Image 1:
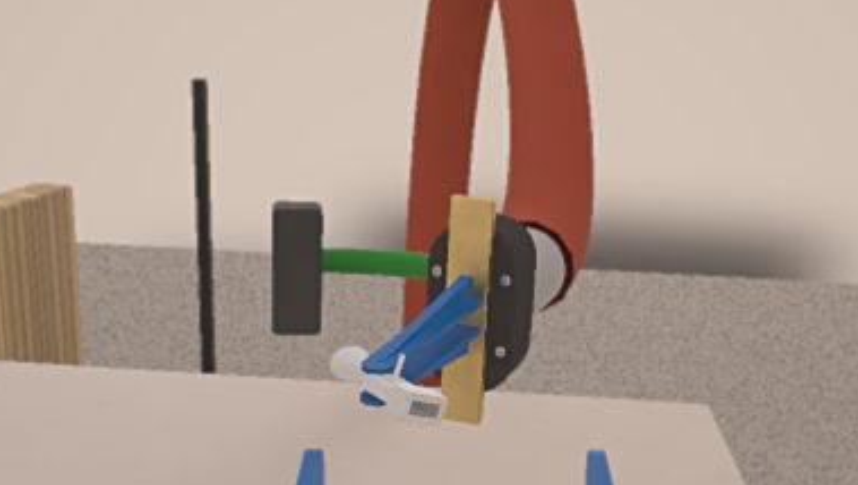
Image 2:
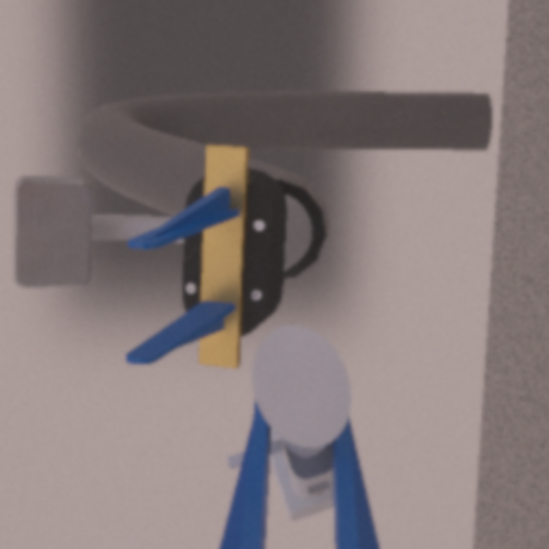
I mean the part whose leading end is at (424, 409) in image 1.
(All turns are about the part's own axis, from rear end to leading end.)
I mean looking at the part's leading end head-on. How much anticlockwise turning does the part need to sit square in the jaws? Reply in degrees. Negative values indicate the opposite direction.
19
